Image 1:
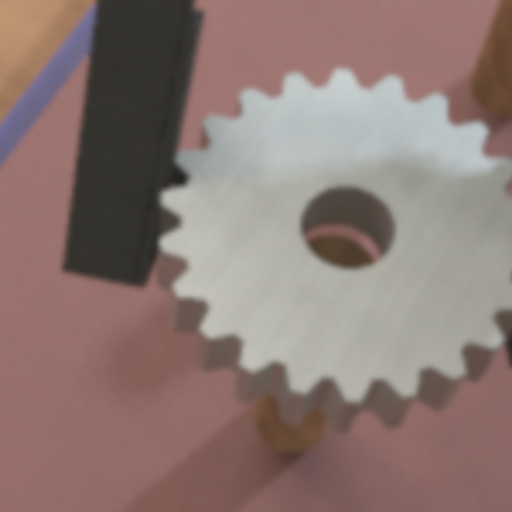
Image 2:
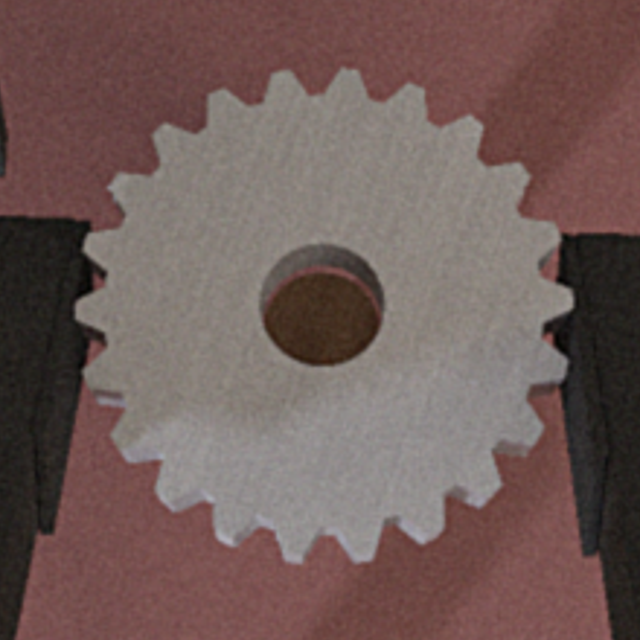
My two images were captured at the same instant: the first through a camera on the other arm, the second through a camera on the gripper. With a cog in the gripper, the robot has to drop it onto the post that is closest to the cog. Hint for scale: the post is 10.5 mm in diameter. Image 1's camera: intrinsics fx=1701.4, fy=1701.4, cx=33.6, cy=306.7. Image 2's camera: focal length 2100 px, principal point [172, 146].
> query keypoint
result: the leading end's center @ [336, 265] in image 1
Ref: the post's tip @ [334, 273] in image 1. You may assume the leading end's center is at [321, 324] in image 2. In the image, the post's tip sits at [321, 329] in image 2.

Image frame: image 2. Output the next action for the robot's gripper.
It's lined up and straight, so slide it straight on.
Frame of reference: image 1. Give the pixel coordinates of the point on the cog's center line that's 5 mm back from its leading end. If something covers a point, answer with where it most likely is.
[342, 245]
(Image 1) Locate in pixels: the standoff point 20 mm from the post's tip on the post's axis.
[359, 189]
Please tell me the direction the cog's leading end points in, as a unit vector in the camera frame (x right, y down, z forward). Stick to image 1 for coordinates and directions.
[0.02, 0.43, 0.90]
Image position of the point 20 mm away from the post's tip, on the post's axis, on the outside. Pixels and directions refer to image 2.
[322, 285]
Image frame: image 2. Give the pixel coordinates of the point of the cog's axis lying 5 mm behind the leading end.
[321, 314]
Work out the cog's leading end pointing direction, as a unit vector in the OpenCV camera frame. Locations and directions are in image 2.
[0.06, 0.26, 0.96]
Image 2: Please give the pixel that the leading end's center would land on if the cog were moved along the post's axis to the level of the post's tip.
[321, 329]
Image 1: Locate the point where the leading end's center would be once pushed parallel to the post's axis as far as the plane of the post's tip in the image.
[334, 273]
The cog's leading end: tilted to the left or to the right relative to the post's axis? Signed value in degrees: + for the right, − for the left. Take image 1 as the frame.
0.0
